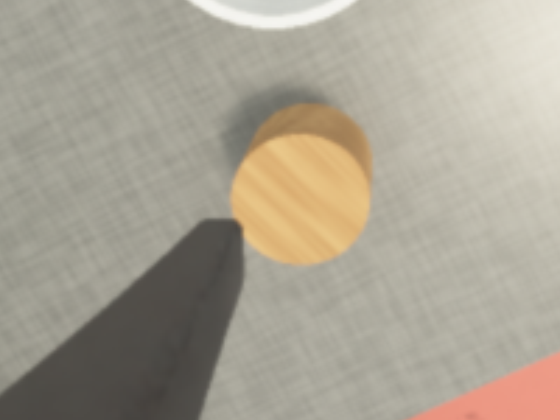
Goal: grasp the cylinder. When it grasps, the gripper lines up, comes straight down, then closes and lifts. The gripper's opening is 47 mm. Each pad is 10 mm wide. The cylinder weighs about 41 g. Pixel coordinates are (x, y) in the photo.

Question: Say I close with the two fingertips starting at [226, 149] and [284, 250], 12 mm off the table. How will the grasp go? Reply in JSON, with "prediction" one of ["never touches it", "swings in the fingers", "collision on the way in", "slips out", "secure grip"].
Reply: {"prediction": "slips out"}
